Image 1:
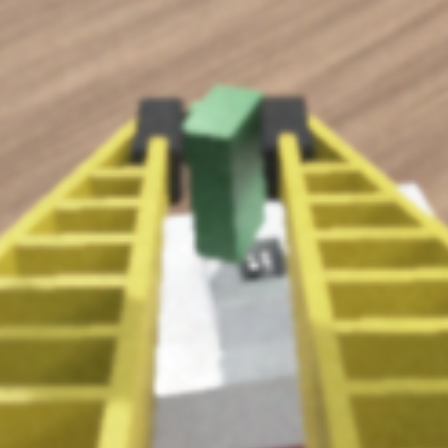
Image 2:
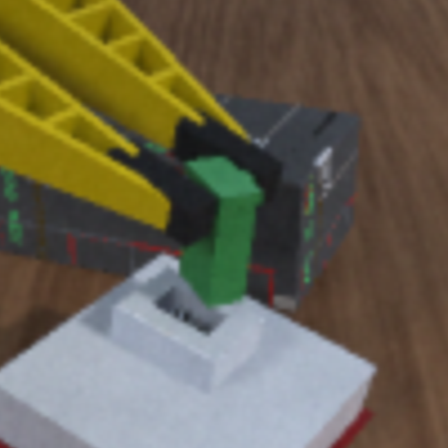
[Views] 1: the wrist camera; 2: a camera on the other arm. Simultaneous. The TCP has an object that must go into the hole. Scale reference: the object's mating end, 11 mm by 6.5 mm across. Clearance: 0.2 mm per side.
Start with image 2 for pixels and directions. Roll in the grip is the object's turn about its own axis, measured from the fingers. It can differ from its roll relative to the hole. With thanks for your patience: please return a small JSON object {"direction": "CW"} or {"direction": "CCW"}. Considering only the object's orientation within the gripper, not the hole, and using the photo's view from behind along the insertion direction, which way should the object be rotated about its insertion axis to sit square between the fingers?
{"direction": "CCW"}
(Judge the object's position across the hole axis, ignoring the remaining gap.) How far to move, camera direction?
3.0 mm toward the camera.
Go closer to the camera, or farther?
Closer.
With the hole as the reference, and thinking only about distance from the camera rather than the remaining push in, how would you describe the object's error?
Further from the camera than the target
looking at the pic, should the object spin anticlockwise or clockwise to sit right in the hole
anticlockwise
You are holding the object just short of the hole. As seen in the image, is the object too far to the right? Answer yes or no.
Yes
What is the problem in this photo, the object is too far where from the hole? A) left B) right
B
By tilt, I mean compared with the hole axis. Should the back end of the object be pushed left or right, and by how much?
Right, 5°
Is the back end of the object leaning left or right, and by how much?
Left, 5°
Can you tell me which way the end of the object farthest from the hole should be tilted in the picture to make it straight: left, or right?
Right
